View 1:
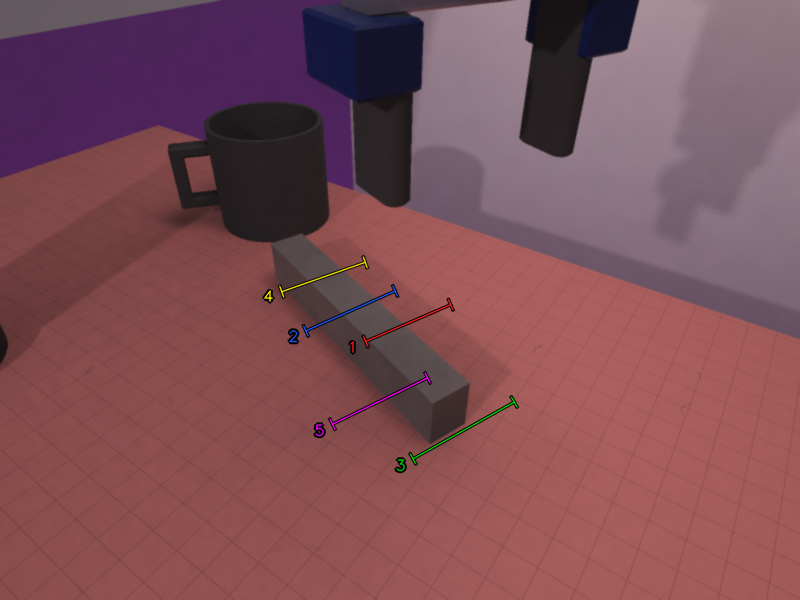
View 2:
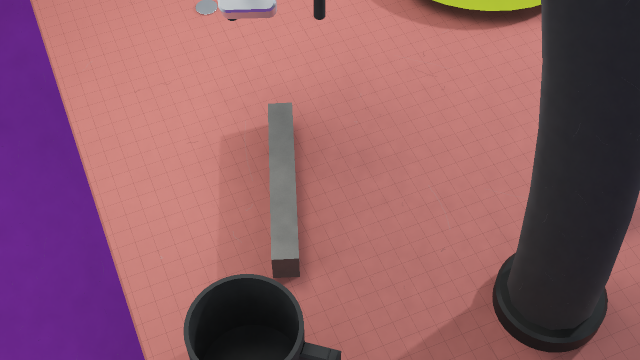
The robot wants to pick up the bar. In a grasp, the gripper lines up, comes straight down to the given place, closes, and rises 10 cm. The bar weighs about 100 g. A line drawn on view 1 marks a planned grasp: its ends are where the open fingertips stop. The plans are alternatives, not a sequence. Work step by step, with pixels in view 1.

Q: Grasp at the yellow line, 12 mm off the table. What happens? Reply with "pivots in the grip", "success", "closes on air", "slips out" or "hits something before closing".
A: Open fingertips: (281, 291) and (365, 262)
Way in: clear.
The fingers overlap it by 17 mm from their tips.
Width at the pads: 23 mm
Once gripped, the pads press on it head-on.
Weight: about 100 g
Center of mass: (355, 322), 55 mm horizontally from the middle of where it's gripped
The pads can hold that.
Answer: success

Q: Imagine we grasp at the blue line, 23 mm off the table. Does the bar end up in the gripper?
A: Open fingertips: (305, 330) and (395, 290)
Way in: clear.
The fingers overlap it by 7 mm from their tips.
Width at the pads: 22 mm
Once gripped, the pads press on it head-on.
Weight: about 100 g
Center of mass: (355, 322), 2 mm horizontally from the middle of where it's gripped
The pads can hold that.
Answer: Yes.
